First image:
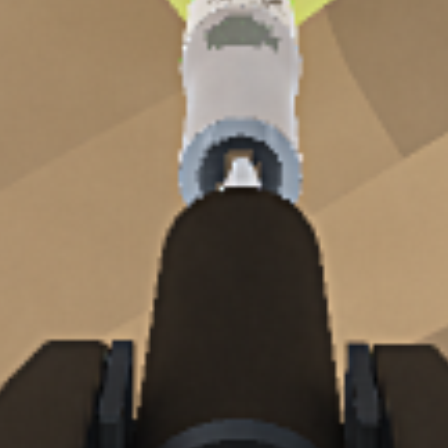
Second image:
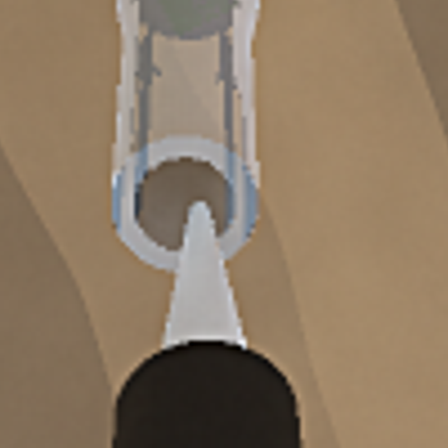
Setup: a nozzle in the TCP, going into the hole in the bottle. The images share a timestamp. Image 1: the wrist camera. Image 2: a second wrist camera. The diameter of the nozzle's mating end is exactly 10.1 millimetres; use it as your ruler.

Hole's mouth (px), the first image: (240, 177)
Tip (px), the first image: (242, 164)
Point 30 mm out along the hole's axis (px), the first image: (240, 253)
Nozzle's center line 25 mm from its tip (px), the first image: (241, 222)
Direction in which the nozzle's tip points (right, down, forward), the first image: [-0.01, -0.17, 0.98]
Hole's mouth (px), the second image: (184, 205)
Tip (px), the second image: (199, 211)
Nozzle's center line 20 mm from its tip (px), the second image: (202, 308)
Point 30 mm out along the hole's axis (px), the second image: (182, 356)
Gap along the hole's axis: 0.2 mm
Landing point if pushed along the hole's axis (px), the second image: (199, 210)
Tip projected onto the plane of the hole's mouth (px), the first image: (242, 164)
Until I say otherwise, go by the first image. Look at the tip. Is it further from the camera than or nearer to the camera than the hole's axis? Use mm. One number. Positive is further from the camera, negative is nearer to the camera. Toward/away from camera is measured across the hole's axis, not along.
-1.6
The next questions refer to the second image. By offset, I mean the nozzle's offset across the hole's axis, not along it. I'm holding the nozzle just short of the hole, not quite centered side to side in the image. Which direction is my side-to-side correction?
Leftward.
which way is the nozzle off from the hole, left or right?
right
